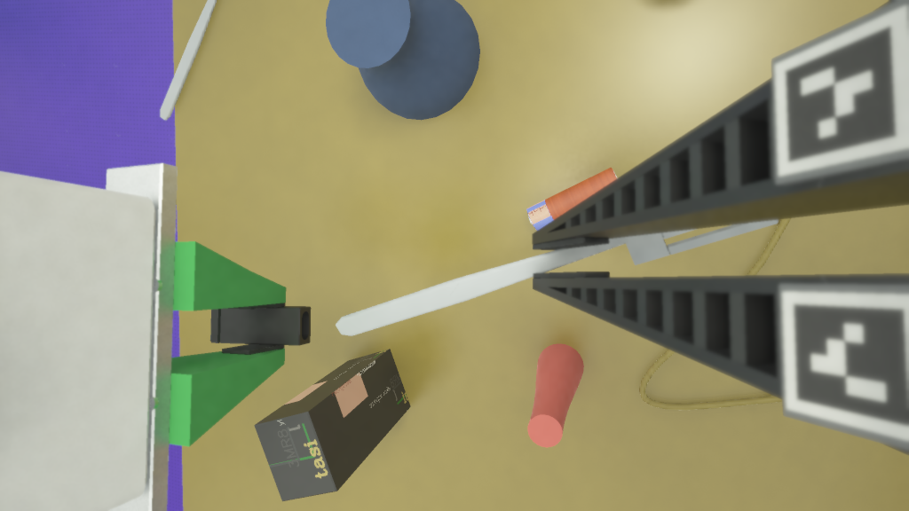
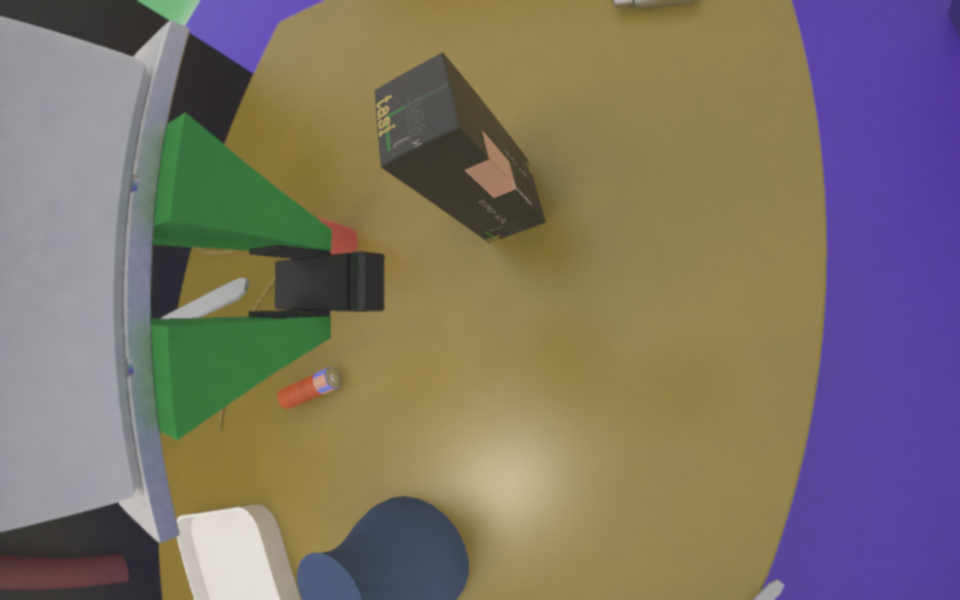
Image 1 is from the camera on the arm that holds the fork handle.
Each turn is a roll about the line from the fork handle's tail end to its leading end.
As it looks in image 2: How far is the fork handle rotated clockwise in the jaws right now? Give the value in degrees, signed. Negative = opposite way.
29

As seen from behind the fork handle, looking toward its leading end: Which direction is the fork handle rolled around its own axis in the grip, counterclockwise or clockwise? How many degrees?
counterclockwise, 29 deg

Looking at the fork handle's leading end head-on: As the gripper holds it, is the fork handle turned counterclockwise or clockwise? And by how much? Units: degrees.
clockwise, 29 deg
